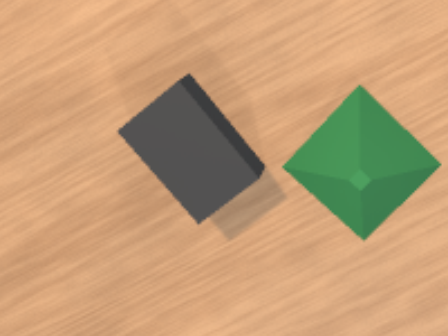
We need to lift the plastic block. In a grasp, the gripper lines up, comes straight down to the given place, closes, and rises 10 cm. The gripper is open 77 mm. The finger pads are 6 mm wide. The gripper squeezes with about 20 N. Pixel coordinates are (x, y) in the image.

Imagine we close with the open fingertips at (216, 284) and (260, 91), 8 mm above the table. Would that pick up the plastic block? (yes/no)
no
